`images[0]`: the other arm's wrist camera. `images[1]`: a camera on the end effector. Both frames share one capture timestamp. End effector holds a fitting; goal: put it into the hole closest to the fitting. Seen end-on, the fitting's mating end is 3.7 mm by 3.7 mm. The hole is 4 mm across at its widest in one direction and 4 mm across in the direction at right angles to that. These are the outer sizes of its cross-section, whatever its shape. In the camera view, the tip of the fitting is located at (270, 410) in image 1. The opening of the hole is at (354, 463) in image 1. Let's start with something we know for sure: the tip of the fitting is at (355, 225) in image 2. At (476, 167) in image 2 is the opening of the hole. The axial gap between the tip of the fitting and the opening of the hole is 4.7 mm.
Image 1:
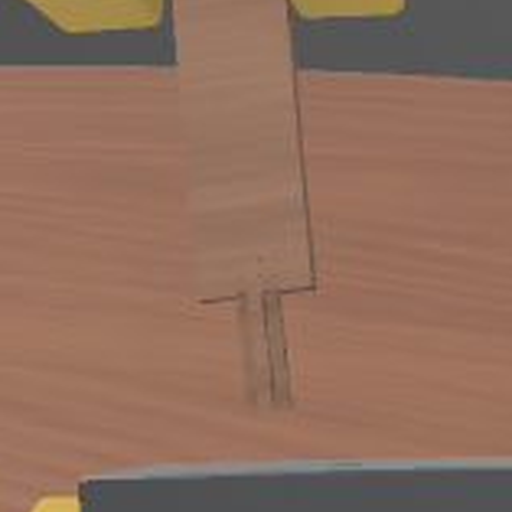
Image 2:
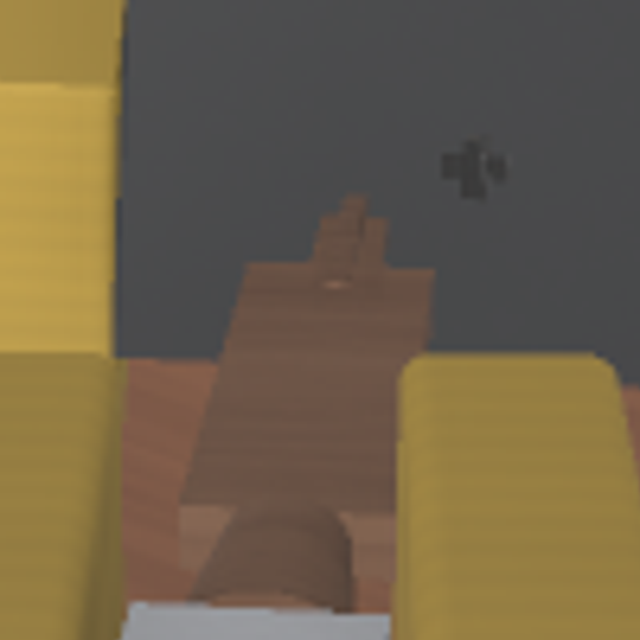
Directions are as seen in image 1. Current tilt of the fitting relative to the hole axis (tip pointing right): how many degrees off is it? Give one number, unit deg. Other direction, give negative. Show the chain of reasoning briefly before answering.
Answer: Tip at (270, 410)
30 mm back along its center line: (237, 68)
If it were straight, that would be at (267, 65)
The difference has a component of 30.7 px left
At about 11.56 px/mm, that's 30.7 / 11.56 = 2.7 mm
Its rear end leans asin(2.7 / 30) = 5° that way, so its tip points right
=> 5

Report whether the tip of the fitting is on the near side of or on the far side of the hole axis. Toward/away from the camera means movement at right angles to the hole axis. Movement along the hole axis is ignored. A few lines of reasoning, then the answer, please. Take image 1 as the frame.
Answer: Image 1: tip at (270, 410), hole at (354, 463)
Image 2: tip at (355, 225), hole at (476, 167)
Let g be the gap along the axis, d the offset away from image 1's camera, and s the offset to the right in image 1
s ≈ -7.2 mm
In image 1 it looks 4.7 mm out along the axis: 1.0 g + 0.04 d = 4.7
In image 2 it looks 2.3 mm out along the axis: 0.35 g - 0.94 d + 0.02 s = 2.3
Solving: g = 4.7 mm, d = -0.8 mm
=> near side

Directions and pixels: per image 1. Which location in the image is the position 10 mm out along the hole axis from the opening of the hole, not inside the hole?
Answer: (352, 347)

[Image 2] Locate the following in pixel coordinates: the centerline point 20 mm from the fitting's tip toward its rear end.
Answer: (324, 370)

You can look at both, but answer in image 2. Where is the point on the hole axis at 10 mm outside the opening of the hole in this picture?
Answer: (485, 230)

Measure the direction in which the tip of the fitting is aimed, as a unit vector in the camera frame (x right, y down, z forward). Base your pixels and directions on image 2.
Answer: [0.12, -0.46, 0.88]

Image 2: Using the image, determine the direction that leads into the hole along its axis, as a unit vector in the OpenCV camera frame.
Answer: [0.03, -0.46, 0.89]

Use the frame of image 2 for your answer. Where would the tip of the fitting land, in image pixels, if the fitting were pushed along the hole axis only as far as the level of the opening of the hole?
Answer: (354, 195)

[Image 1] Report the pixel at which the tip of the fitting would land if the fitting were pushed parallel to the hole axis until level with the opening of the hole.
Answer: (271, 466)

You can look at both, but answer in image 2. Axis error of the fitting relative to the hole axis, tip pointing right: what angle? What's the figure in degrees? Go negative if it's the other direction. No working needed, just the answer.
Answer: 5
